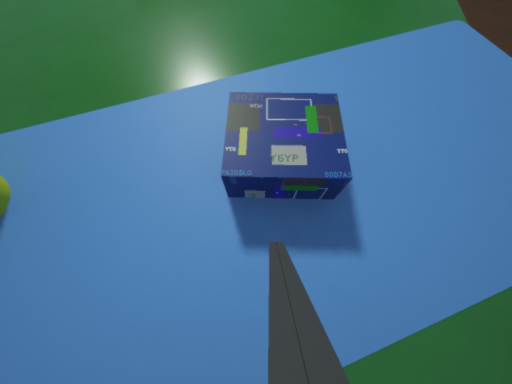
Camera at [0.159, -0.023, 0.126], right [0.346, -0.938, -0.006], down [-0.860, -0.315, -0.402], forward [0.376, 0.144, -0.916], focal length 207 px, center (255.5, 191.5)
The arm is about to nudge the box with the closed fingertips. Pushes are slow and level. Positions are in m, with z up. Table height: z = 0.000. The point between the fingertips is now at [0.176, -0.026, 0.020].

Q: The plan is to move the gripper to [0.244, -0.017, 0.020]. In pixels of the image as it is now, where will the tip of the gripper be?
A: [294, 140]

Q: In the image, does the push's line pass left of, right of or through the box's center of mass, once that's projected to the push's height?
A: Right of it

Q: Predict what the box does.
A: It slides, and turns counterclockwise by about 15° (seen from above).
